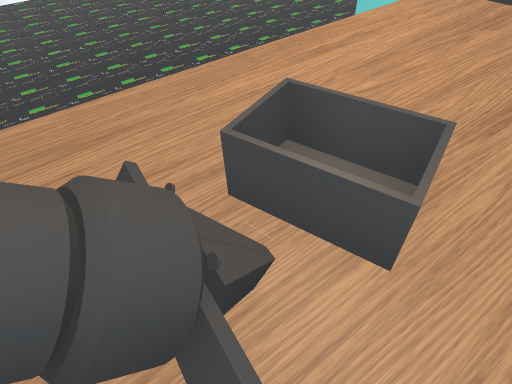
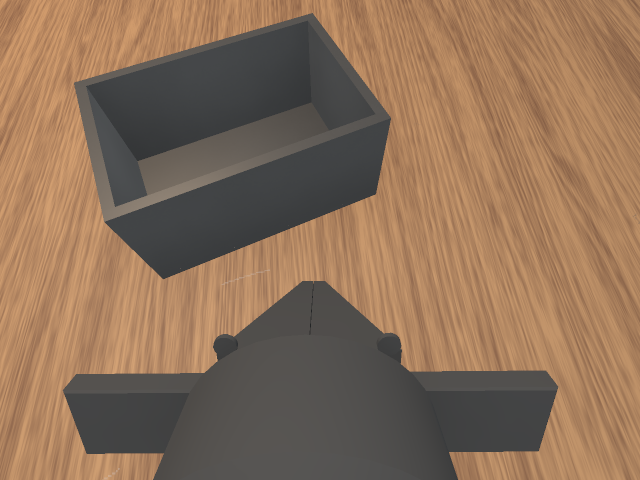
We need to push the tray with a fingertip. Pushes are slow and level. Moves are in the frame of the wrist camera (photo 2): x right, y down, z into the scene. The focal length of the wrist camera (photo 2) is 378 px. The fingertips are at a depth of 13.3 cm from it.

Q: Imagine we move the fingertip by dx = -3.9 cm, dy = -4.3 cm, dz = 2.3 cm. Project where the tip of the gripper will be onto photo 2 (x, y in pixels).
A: (220, 189)

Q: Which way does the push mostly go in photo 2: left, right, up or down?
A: up

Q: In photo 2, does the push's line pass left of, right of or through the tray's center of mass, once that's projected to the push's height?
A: Left of it

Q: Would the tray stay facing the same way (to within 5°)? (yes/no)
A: no

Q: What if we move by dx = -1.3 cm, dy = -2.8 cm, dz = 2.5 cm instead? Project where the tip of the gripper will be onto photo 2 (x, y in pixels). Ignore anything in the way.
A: (284, 225)

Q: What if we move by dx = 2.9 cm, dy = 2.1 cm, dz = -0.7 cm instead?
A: (401, 368)
